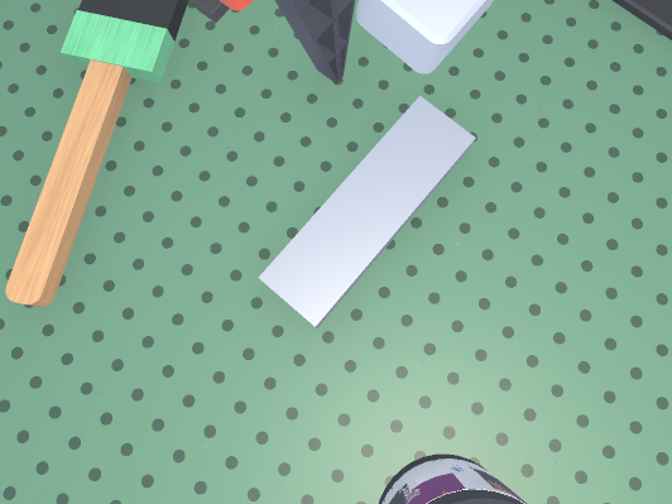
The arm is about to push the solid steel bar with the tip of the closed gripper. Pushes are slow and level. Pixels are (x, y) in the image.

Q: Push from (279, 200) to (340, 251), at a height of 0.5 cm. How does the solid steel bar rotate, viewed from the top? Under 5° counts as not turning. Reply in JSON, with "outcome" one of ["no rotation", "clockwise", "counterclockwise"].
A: {"outcome": "counterclockwise"}
